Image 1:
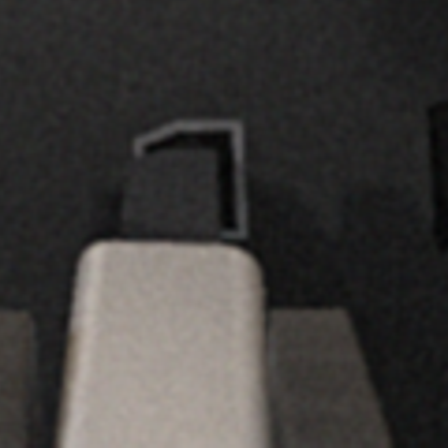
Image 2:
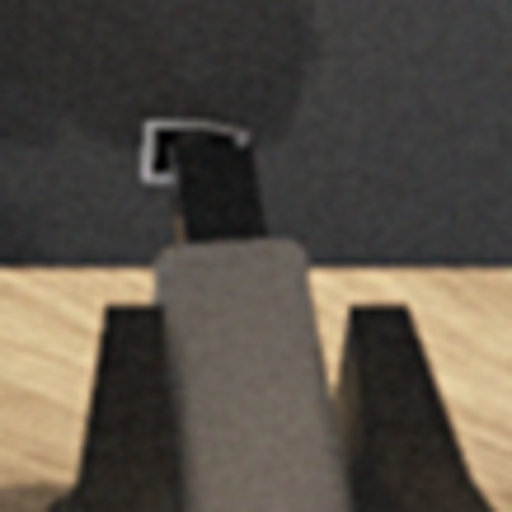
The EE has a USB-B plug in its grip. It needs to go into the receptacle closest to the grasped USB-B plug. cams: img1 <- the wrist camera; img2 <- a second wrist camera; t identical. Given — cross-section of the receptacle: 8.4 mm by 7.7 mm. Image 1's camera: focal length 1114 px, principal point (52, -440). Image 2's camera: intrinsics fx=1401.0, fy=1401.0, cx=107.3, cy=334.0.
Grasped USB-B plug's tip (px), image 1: (173, 192)
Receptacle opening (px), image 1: (189, 180)
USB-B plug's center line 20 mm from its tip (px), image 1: (168, 398)
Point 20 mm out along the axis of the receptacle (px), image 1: (209, 337)
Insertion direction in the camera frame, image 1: [0.06, 0.03, 1.00]
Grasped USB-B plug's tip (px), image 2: (210, 168)
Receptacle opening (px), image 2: (193, 152)
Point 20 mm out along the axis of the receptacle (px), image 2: (199, 350)
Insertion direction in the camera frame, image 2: [0.00, -0.91, 0.42]
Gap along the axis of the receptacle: 1.7 mm
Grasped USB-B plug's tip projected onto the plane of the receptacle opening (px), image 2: (209, 151)
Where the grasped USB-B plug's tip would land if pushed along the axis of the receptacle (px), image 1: (172, 181)
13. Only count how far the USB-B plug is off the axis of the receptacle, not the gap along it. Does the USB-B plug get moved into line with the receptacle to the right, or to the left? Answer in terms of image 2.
left
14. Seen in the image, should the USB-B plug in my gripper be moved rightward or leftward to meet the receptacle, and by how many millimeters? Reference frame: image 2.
Leftward, 1.5 mm
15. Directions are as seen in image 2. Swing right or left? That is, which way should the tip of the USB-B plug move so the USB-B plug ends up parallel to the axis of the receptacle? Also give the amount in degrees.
Right, 4.9°
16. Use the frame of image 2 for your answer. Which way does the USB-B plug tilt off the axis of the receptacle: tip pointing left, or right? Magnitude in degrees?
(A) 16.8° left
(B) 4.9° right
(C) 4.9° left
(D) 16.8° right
C
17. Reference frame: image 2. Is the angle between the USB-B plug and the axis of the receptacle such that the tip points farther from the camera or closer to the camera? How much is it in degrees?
Farther, 7.9°
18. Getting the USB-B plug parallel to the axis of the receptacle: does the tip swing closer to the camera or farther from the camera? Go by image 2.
Closer
